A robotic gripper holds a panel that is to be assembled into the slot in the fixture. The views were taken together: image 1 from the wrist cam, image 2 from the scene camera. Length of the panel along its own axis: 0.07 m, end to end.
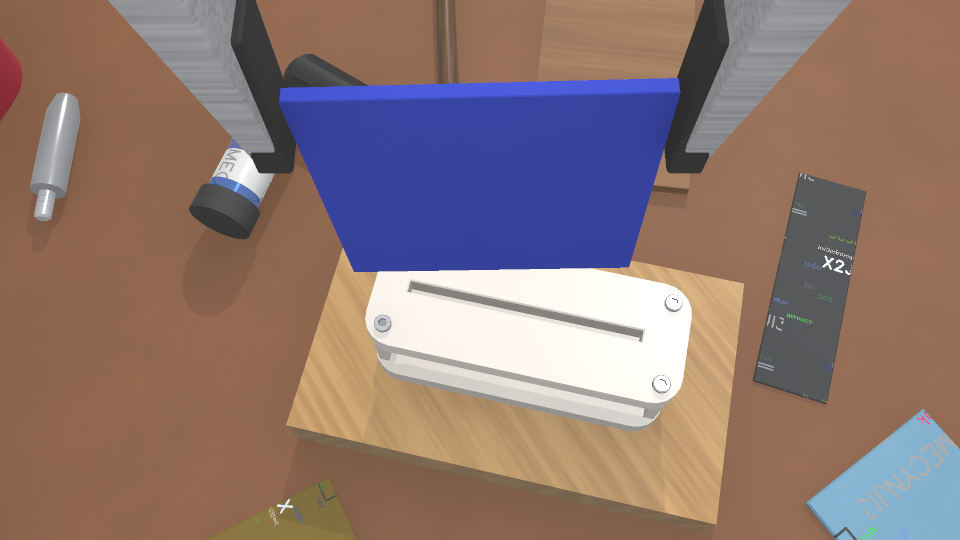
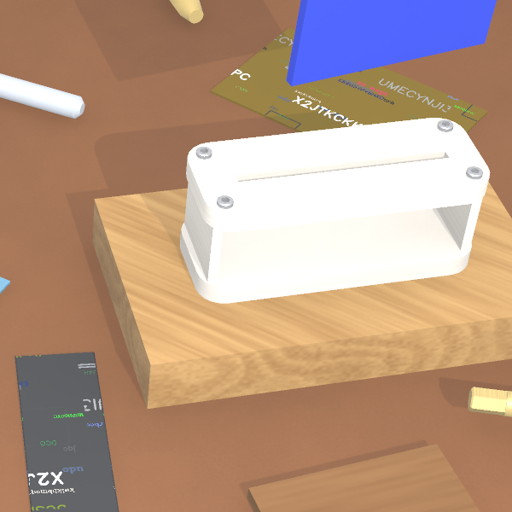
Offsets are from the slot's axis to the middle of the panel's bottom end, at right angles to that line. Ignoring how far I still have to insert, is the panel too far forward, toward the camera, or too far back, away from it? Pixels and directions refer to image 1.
It's too far forward.

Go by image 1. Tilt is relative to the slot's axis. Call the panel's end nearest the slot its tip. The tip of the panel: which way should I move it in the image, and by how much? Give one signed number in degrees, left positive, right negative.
2°

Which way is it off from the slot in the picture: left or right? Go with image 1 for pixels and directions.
Left

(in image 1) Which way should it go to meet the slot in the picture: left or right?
Right

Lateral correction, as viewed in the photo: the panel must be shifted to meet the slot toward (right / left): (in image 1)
Right

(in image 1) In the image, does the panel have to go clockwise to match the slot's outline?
Yes.

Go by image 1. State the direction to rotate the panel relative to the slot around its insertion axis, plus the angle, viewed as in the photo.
clockwise, 13°

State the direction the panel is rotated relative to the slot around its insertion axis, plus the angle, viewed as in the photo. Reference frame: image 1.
counterclockwise, 13°
